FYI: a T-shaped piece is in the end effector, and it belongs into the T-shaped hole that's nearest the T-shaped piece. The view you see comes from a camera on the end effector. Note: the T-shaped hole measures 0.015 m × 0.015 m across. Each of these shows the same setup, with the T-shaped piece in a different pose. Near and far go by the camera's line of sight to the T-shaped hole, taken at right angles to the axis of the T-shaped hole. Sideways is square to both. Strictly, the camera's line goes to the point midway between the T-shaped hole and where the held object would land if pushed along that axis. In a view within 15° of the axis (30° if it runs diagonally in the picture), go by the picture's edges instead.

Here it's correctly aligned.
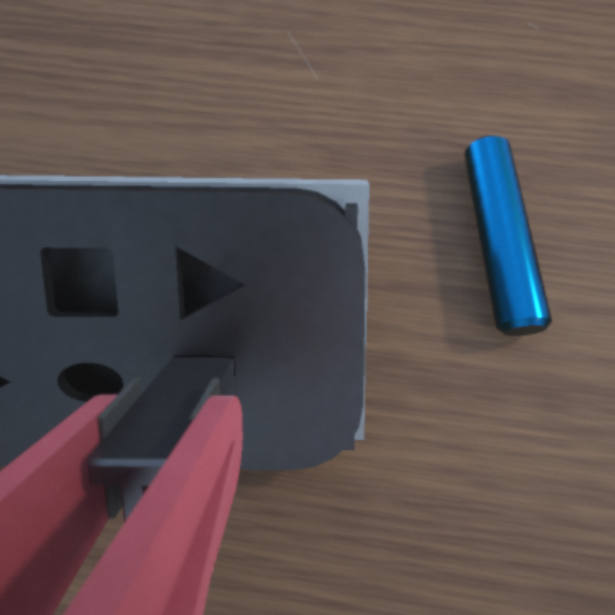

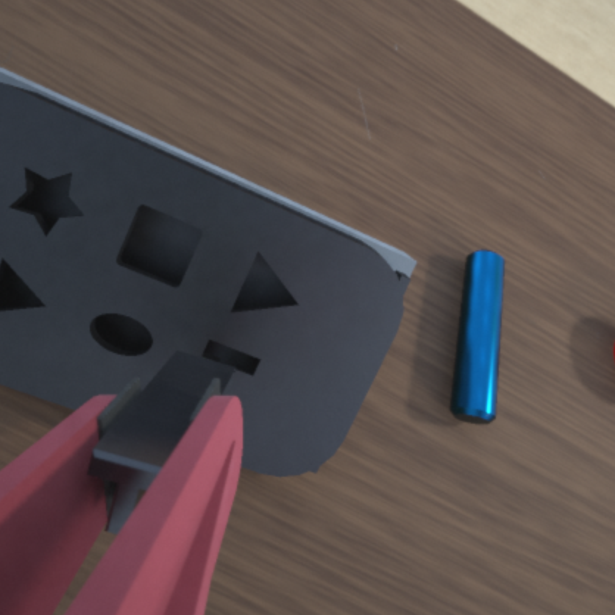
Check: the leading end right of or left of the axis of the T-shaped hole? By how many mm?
4.8 mm left
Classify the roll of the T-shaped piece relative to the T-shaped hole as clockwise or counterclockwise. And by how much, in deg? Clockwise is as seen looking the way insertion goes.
8° counterclockwise
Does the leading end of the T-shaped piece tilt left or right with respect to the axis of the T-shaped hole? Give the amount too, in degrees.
6° right
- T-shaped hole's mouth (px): x=224, y=373
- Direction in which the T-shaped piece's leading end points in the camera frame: [0.00, -0.20, 0.98]

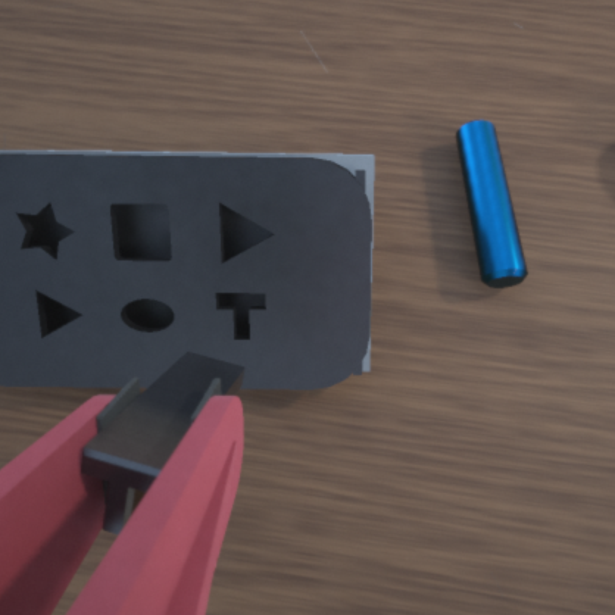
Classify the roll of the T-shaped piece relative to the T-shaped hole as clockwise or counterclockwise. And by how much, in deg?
12° clockwise
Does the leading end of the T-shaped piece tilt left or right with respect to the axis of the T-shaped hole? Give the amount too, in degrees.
6° right
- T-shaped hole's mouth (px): x=241, y=316
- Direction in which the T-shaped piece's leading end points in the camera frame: [0.12, -0.19, 0.97]

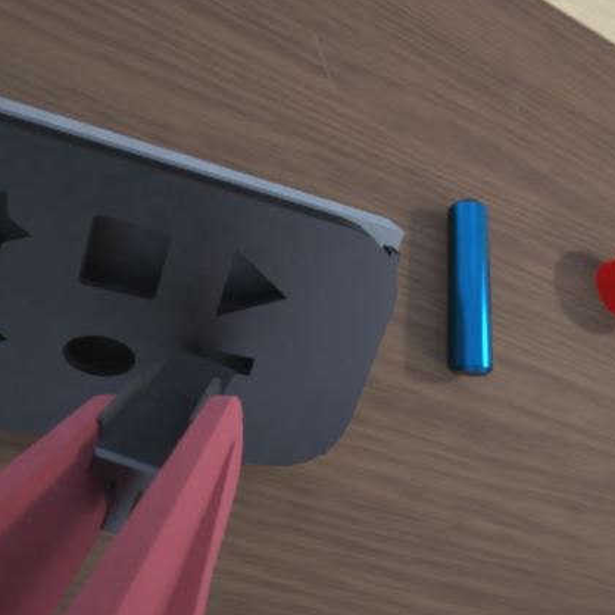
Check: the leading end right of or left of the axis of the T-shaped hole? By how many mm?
4.6 mm left
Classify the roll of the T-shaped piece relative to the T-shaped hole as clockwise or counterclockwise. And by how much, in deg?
3° clockwise
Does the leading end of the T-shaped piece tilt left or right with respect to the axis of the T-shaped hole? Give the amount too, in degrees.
13° right
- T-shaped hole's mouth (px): x=218, y=378
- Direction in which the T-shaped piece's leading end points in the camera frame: [0.00, -0.20, 0.98]

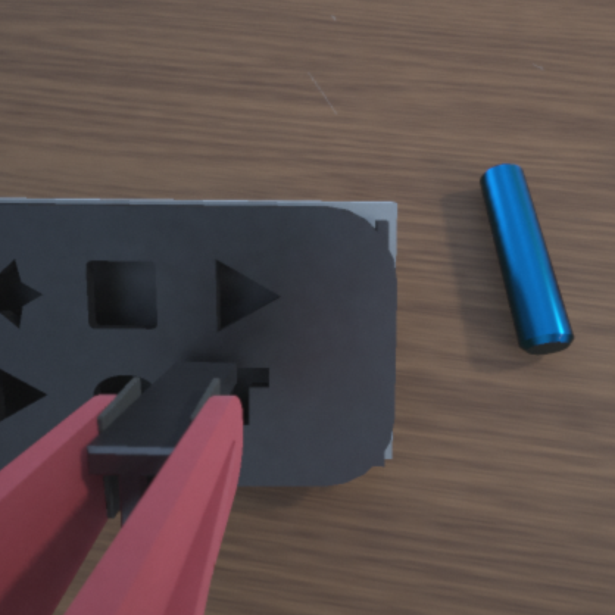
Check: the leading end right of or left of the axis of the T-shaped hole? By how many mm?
7.4 mm left
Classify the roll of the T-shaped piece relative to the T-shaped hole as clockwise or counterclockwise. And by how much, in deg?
0°
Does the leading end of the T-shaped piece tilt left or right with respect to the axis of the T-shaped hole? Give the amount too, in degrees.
1° right
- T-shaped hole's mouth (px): x=239, y=396
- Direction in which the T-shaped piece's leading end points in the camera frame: [0.02, -0.11, 0.99]
